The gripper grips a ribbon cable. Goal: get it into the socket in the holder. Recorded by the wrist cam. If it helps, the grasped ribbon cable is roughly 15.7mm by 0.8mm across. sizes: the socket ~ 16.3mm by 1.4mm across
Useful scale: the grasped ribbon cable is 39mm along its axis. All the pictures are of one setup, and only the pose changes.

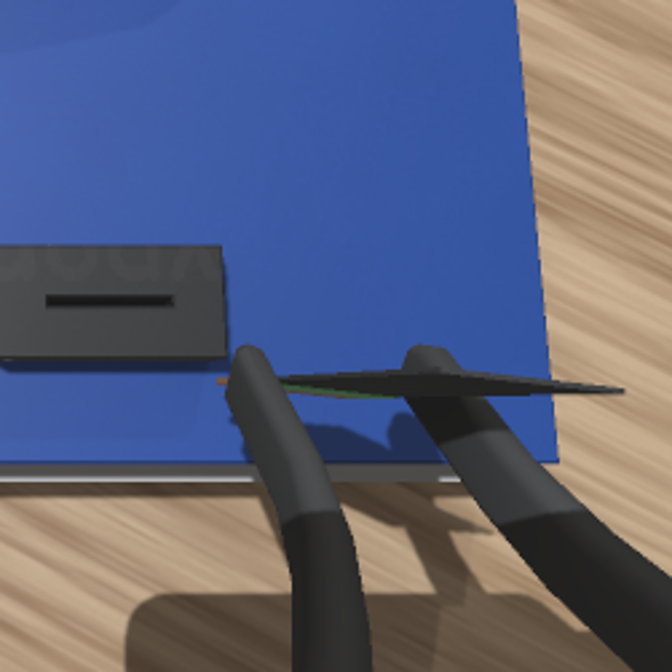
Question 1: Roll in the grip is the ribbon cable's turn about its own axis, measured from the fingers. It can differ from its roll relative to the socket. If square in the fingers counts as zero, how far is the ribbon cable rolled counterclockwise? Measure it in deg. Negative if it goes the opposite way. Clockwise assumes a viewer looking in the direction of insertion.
-6
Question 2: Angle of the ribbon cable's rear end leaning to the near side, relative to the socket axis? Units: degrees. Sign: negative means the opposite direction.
-6
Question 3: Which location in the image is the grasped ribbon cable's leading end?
(280, 388)

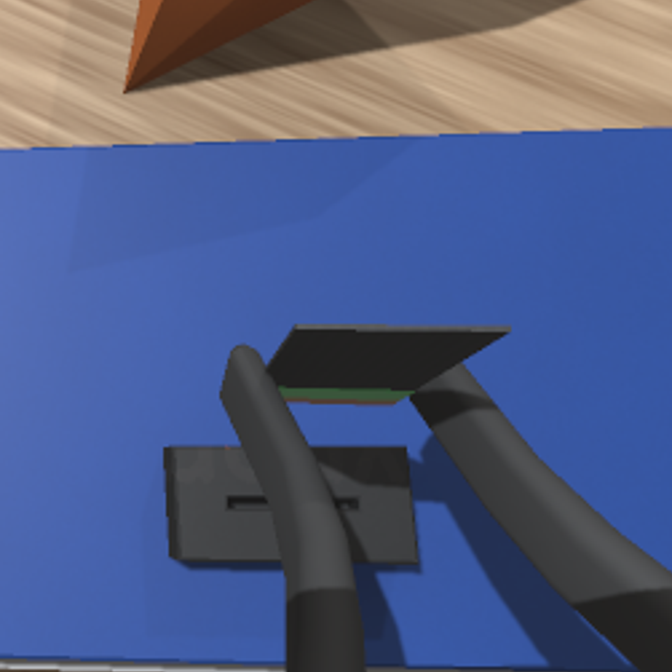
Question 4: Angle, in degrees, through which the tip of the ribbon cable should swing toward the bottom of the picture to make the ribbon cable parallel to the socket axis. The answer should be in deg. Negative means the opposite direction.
-5
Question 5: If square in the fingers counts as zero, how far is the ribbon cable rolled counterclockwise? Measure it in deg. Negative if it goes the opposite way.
-4
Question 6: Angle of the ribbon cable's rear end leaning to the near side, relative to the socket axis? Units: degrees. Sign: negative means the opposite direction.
+7
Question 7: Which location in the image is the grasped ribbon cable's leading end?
(317, 400)

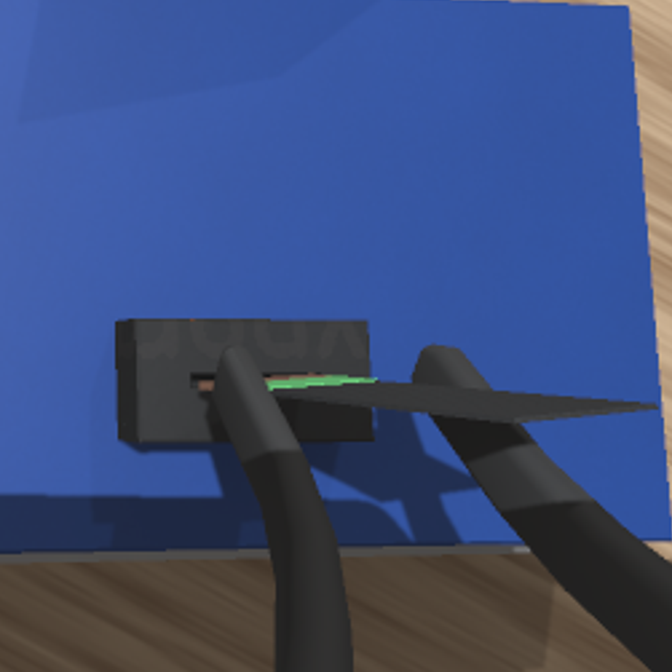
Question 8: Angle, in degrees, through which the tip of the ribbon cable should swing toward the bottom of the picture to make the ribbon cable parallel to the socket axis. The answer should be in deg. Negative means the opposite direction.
+3
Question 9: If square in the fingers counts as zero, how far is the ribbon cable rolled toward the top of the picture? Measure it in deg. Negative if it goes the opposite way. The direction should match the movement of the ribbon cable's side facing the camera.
-2
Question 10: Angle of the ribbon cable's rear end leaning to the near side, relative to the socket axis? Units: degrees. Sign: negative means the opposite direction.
-11
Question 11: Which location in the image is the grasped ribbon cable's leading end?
(257, 381)

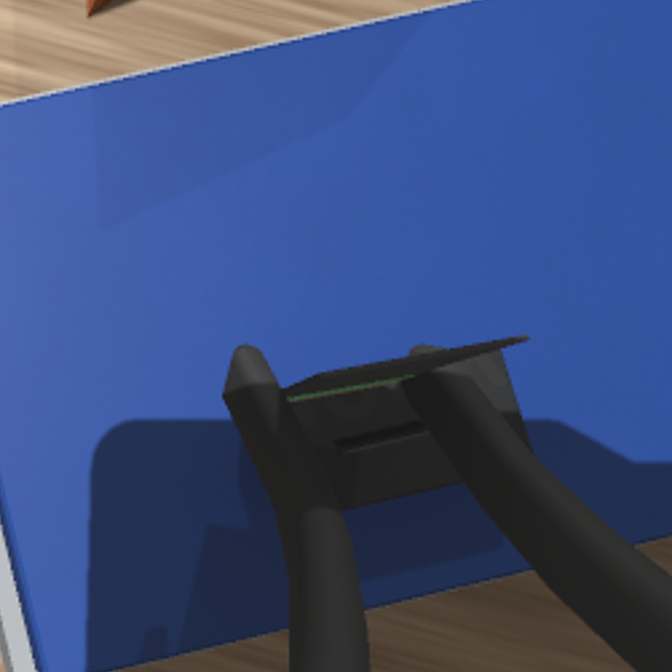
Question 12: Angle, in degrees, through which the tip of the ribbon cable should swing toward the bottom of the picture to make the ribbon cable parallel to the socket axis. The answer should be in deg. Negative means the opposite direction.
-4
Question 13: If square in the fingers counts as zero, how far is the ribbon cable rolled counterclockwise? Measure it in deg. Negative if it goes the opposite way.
+10
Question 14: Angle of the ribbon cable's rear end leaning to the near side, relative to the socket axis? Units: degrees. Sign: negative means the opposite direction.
+12
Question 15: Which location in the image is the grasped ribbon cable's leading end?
(315, 394)

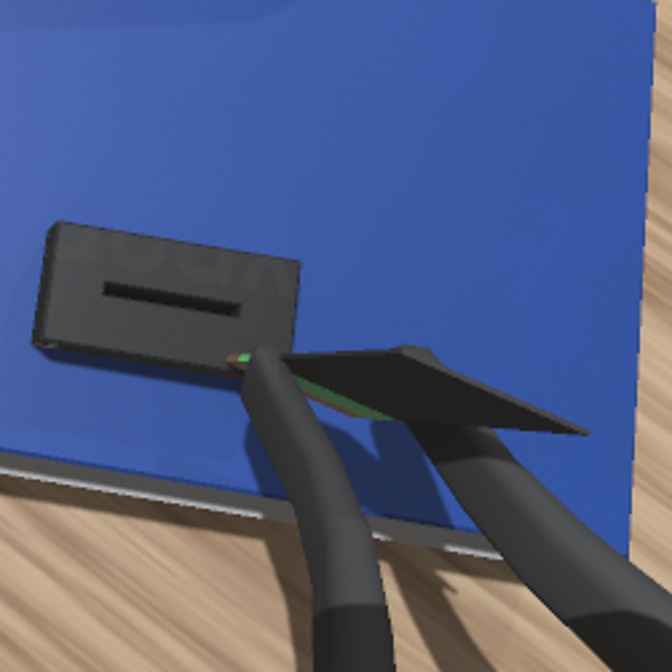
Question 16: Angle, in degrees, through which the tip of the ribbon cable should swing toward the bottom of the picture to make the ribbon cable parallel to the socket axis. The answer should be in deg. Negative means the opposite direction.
+2
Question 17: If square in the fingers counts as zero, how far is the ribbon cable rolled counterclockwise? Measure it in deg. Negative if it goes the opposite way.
-24
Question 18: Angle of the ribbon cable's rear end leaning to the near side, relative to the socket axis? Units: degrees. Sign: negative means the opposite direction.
+1
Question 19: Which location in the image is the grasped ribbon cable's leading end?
(288, 386)

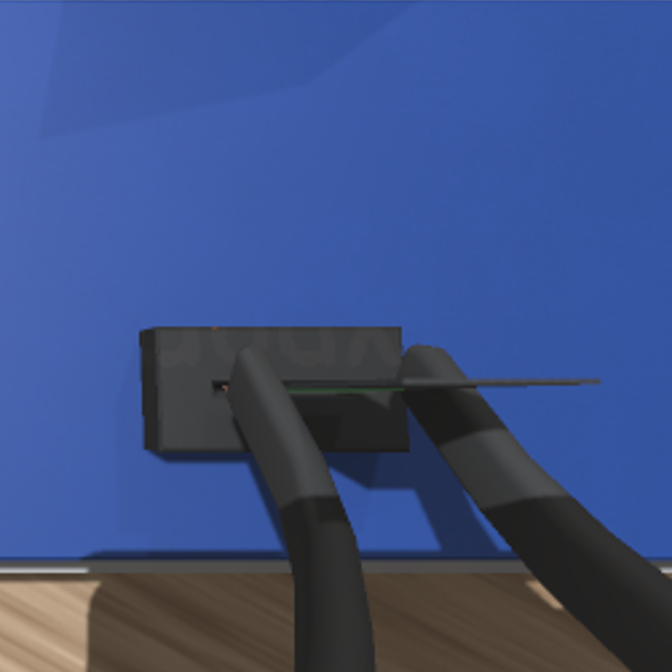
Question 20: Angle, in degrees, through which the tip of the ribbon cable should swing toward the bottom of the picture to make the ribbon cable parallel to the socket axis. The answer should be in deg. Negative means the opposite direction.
0
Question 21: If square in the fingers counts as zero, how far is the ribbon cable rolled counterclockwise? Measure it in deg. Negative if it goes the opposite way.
0
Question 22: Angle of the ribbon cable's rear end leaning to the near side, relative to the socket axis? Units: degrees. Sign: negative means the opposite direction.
0
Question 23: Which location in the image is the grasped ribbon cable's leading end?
(291, 388)
